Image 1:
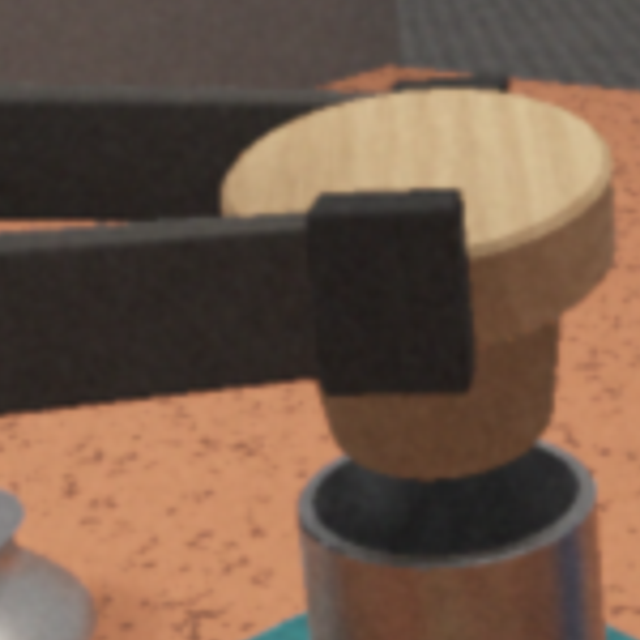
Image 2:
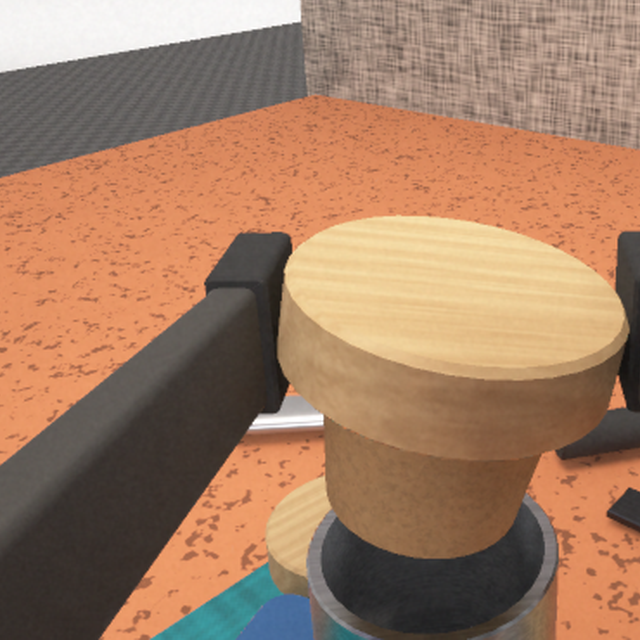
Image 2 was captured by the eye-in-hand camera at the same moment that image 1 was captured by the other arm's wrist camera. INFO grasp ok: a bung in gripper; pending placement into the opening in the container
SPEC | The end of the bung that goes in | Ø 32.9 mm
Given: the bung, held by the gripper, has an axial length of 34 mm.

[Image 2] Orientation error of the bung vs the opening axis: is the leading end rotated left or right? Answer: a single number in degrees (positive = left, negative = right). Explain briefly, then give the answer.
Leading end at (423, 488)
30 mm back along its center line: (456, 308)
If it were straight, that would be at (416, 305)
The difference has a component of 40.0 px right
At about 7.44 px/mm, that's 40.0 / 7.44 = 5.4 mm
Its tail end leans asin(5.4 / 30) = 10° that way, so its leading end points left
Answer: 10
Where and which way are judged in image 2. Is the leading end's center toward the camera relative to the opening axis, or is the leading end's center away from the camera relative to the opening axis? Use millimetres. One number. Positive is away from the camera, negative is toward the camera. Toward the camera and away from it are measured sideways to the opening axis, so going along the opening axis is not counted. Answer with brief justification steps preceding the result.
Image 2: leading end at (423, 488), opening at (433, 544)
Image 1: leading end at (440, 410), opening at (445, 490)
Let g be the gap along the axis, d the offset away from image 2's camera, and s the offset to the right in image 2
s ≈ -1.2 mm
In image 2 it looks 7.8 mm out along the axis: 0.75 g + 0.67 d = 7.8
In image 1 it looks 0.3 mm across the axis (right is positive): 1.0 d - 0.08 s = 0.3
Solving: g = 10.2 mm, d = 0.2 mm
Answer: 0.2
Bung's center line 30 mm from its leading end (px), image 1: (417, 197)
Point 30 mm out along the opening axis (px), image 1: (425, 264)
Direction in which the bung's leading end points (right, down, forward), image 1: [0.11, 0.91, 0.40]
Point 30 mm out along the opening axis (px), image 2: (427, 372)
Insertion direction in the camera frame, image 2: [0.00, 0.93, 0.37]
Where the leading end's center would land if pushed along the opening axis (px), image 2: (425, 543)
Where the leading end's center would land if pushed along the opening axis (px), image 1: (447, 486)
